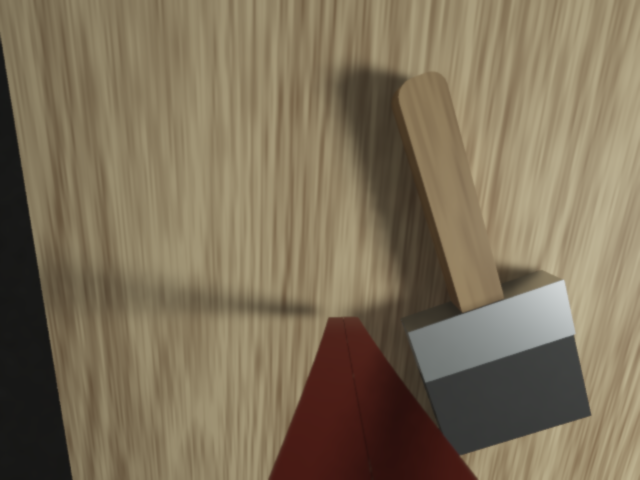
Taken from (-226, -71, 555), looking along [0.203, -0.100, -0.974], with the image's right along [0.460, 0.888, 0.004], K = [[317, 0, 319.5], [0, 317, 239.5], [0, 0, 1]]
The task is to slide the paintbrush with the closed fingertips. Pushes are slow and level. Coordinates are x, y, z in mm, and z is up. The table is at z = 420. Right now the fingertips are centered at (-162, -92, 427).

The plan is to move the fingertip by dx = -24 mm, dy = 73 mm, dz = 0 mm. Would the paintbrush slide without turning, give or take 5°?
No
